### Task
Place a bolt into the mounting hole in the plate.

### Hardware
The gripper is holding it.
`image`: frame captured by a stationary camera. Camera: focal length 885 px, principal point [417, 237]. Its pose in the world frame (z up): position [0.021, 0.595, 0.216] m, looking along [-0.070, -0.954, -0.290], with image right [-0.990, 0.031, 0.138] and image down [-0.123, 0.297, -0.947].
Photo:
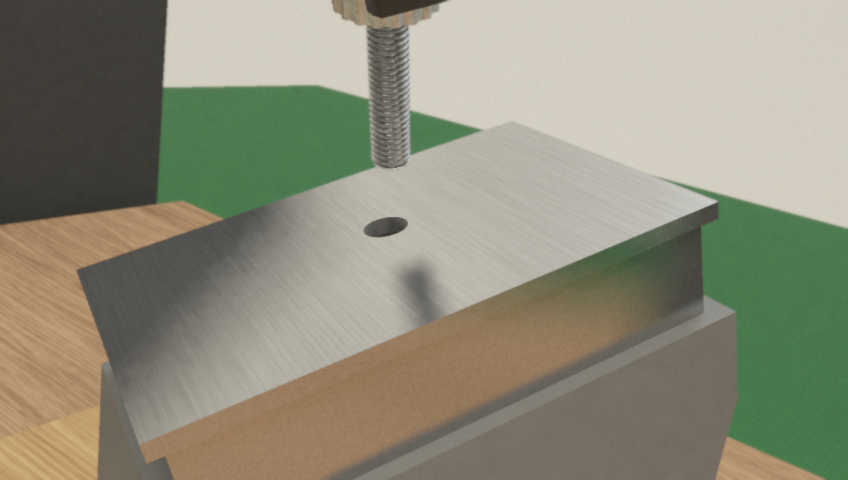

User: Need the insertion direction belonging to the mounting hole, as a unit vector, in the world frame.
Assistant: [-0.30, -0.14, -0.94]
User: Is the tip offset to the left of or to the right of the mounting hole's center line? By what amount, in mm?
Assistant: 4.6 mm right
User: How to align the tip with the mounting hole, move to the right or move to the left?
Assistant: Left
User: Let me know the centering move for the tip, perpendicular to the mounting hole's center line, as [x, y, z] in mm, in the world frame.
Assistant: [3.9, 5.7, -2.1]
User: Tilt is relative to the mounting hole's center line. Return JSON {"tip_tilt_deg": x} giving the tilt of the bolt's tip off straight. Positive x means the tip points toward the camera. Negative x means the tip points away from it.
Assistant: {"tip_tilt_deg": -16}
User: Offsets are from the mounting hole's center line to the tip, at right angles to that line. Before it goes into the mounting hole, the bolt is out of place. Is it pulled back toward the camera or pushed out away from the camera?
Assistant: Pushed out
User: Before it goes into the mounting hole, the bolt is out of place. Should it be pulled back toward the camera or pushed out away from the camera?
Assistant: Pulled back
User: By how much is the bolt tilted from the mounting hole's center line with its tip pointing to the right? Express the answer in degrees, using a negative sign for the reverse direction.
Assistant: -7
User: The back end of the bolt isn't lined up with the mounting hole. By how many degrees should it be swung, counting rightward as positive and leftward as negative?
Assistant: -7°
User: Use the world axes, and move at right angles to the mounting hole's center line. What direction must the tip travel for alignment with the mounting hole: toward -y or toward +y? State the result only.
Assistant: +y
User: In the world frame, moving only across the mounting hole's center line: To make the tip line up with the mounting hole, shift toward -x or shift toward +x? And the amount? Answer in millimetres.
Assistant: 3.9 mm +x
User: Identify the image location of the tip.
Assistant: [391, 160]
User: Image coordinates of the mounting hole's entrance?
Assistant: [385, 226]
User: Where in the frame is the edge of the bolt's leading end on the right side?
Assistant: [410, 158]
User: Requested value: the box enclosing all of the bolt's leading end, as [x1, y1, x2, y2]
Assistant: [371, 148, 410, 171]
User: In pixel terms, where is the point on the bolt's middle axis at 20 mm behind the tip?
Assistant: [389, 91]
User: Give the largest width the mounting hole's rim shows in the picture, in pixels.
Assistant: 46
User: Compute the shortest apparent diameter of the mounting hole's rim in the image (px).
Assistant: 19
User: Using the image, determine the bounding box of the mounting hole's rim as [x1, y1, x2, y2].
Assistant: [363, 216, 407, 237]
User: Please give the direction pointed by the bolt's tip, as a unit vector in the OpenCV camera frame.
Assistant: [0.00, 0.75, 0.66]
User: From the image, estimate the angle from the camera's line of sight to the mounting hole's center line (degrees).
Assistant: 65
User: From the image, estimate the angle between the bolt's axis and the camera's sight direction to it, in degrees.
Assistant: 54
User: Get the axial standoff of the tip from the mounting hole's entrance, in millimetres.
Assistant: 15.2
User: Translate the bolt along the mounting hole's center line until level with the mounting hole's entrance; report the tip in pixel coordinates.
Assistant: [401, 214]
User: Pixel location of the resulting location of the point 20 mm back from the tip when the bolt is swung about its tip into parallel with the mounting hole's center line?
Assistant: [376, 83]
